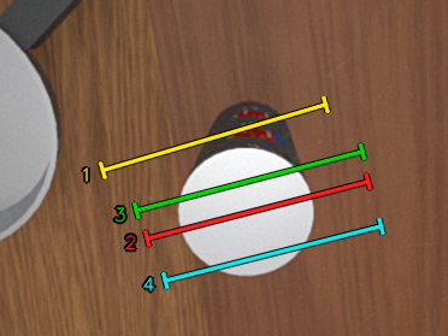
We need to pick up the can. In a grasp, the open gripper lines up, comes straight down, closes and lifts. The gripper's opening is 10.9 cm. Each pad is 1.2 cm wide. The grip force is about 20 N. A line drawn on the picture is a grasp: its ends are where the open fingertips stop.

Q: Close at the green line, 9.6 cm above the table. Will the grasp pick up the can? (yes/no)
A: yes
